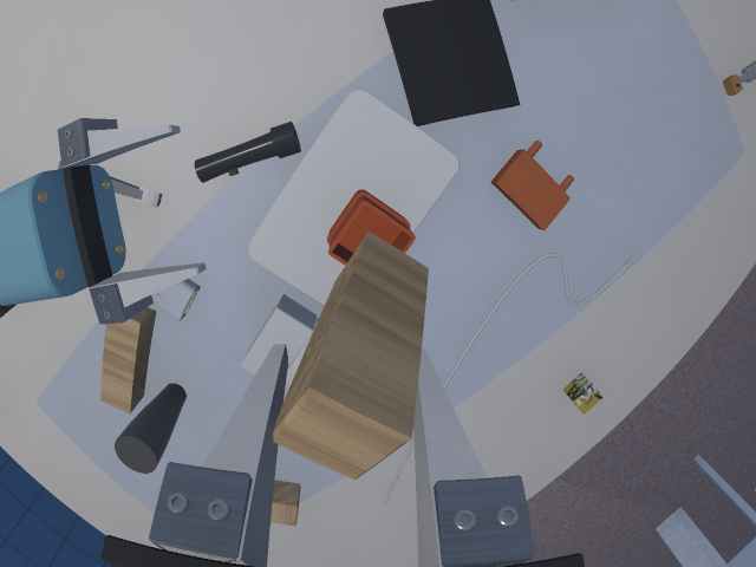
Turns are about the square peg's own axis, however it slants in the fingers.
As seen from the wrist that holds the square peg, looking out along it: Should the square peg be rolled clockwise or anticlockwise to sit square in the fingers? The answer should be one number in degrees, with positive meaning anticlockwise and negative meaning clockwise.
28.1
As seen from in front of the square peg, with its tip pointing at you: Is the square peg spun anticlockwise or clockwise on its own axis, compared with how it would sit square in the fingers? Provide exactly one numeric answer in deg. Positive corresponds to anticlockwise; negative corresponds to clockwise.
28.1
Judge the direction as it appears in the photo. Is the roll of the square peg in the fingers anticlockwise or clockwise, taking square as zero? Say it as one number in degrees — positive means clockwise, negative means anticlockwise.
28.1
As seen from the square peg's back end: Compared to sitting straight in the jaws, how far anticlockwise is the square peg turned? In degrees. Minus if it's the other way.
-28.1
